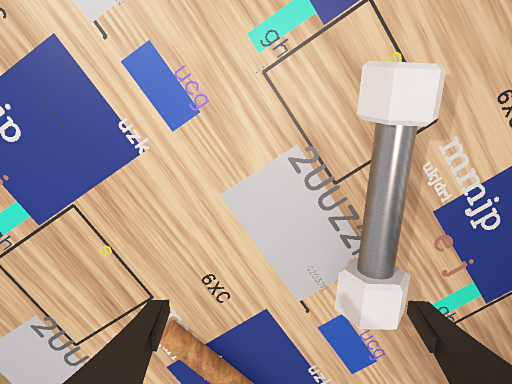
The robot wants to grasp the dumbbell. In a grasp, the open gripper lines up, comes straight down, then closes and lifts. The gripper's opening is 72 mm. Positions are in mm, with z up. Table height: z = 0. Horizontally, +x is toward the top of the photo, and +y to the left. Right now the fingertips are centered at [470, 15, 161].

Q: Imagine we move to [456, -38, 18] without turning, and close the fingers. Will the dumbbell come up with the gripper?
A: Yes
